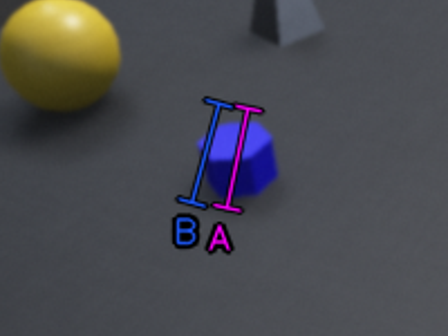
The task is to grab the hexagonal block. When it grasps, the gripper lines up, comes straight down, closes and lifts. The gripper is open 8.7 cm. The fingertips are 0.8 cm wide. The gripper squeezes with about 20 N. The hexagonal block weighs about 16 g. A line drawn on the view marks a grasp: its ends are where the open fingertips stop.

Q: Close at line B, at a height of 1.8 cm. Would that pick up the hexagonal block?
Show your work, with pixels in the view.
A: Open fingertips: [219, 103] and [192, 202]
Way in: clear.
The fingers overlap it by 0.4 cm from their tips.
They meet a corner or a slope.
That's too steep for friction to hold.
Answer: No.
